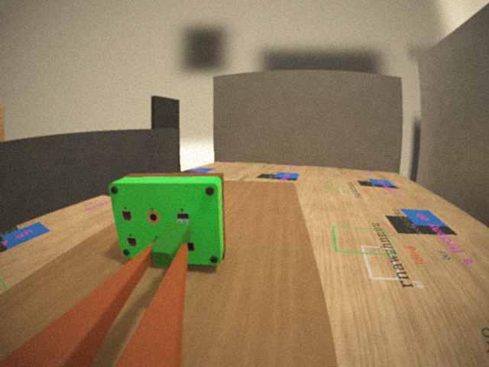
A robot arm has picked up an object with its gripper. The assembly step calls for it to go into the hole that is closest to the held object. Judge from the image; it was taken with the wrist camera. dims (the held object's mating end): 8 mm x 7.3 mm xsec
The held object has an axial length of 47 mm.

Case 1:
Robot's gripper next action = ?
Shift the object 2 mm to the left and 1 mm toward the top of the picture. Then push it straight in.
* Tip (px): (184, 223)
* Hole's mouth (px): (182, 218)
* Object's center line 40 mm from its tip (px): (165, 252)
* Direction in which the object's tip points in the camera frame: [0.00, -0.22, 0.97]
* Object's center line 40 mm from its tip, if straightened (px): (165, 252)
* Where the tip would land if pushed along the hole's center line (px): (186, 220)
